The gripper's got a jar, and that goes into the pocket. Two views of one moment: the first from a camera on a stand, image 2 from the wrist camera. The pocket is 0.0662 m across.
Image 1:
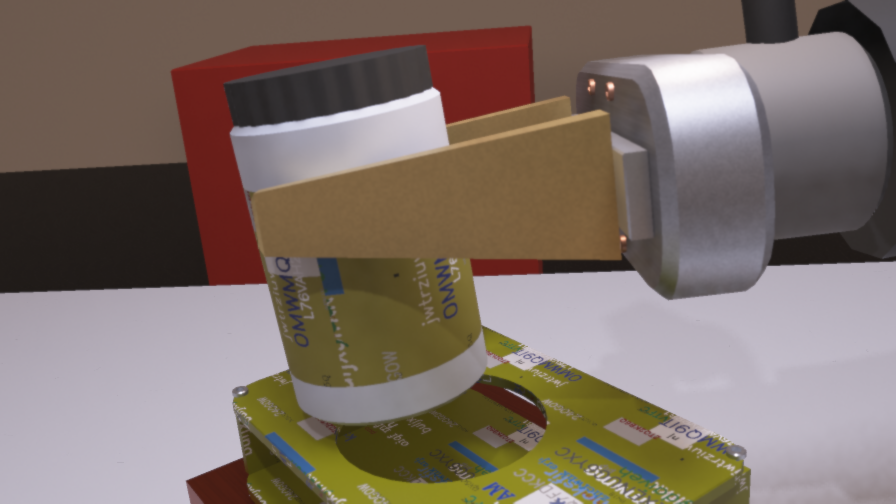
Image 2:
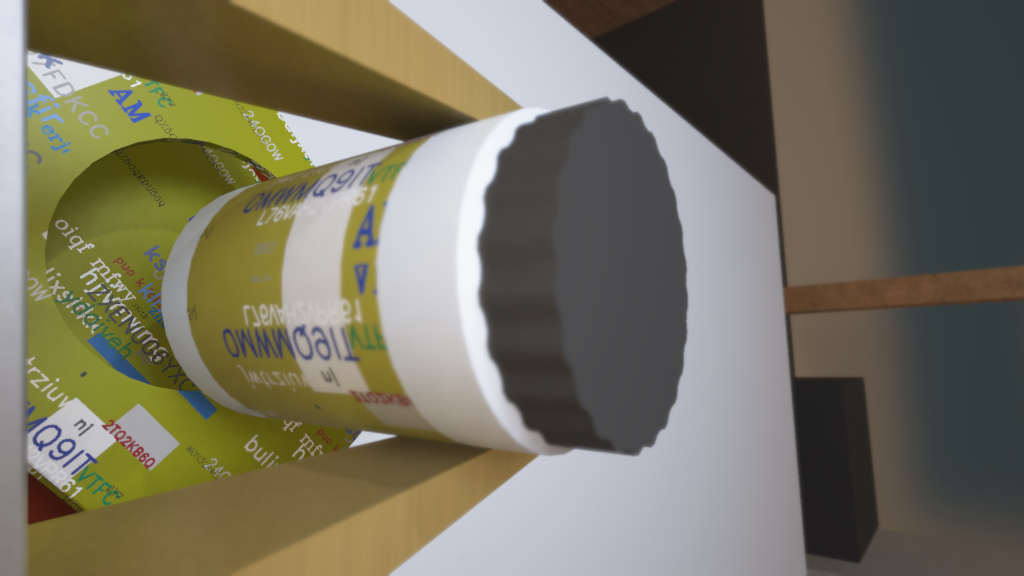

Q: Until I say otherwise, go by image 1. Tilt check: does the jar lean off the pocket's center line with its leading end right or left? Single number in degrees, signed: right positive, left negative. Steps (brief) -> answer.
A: Leading end at (393, 380)
50 mm back along its center line: (361, 232)
If it were straight, that would be at (377, 232)
The difference has a component of 15.7 px left
At about 3.31 px/mm, that's 15.7 / 3.31 = 4.7 mm
Its tail end leans asin(4.7 / 50) = 5° that way, so its leading end points right
=> 5

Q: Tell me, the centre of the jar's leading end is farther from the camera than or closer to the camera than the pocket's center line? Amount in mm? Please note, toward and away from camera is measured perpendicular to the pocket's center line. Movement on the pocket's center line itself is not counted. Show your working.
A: Image 1: leading end at (393, 380), pocket at (440, 421)
Image 2: leading end at (281, 300), pocket at (207, 263)
Let g be the gap along the axis, d the offset away from image 1's camera, and s the offset to the right in image 1
s ≈ -13.5 mm
In image 1 it looks 14.2 mm out along the axis: 0.87 g + 0.5 d + 0.01 s = 14.2
In image 2 it looks 15.1 mm across the axis (down is positive): 0.97 d - 0.24 s = 15.1
Solving: g = 9.5 mm, d = 12.2 mm
=> farther, 12.2 mm

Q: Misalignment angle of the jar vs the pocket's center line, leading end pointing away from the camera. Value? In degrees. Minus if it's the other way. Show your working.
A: If it were straight, the jar would be seen about 63° from end-on
It's seen about 66° from end-on
Its tail end leans 66 - 63 = 3° farther from the camera, so its leading end points closer to the camera
=> -3

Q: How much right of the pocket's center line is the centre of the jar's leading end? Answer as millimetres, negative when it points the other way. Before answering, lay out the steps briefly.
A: Leading end at (393, 380), pocket at (440, 421)
Gap along the axis ≈ 9.6 mm
Pushed straight in, it lands at (396, 406)
Its miss has a component of 42.6 px left
Scale that way ≈ 3.14 px/mm
Offset = 42.6 / 3.14 = 13.6 mm
=> -13.6
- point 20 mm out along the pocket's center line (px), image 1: (435, 363)
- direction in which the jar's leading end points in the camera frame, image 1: [0.18, 0.95, 0.27]
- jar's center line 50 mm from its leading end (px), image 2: (416, 290)
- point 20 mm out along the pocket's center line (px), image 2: (242, 252)
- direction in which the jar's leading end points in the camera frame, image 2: [-0.83, 0.05, 0.55]
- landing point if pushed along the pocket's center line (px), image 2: (264, 303)

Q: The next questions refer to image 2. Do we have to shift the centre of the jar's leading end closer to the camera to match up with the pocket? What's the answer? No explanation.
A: yes
